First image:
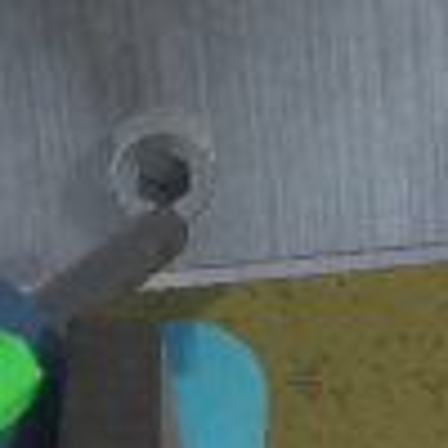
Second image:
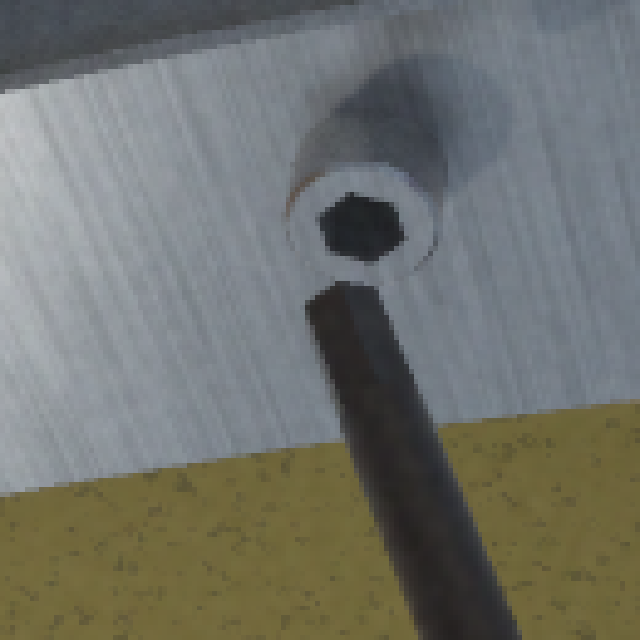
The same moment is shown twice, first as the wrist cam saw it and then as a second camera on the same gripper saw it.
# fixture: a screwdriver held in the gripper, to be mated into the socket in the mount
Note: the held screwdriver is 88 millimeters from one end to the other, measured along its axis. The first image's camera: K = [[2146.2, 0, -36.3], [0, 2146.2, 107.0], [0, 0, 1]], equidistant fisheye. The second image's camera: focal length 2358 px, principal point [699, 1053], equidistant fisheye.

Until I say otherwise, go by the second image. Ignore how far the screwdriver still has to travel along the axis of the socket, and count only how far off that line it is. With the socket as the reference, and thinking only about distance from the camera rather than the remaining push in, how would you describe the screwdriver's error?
Closer to the camera than the target

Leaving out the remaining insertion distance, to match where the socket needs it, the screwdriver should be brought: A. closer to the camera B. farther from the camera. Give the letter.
B

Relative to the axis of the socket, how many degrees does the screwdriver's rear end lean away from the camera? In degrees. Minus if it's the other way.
1

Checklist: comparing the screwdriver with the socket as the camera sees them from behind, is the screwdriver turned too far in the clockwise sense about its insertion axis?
Yes

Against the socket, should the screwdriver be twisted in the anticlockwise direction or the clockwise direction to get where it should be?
anticlockwise

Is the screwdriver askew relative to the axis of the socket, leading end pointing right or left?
Left

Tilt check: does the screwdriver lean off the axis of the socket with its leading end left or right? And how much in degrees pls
21° left
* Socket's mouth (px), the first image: [162, 179]
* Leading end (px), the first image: [165, 230]
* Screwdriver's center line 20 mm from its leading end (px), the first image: [89, 287]
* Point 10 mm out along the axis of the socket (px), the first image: [164, 216]
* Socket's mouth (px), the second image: [361, 228]
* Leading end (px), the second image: [340, 307]
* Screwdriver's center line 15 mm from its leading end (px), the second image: [405, 473]
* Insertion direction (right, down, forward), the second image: [0.00, -0.84, 0.55]
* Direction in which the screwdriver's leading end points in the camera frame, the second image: [-0.34, -0.83, 0.43]
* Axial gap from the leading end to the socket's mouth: 10.1 mm
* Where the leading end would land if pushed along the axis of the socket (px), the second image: [356, 212]
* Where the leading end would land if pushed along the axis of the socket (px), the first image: [163, 192]
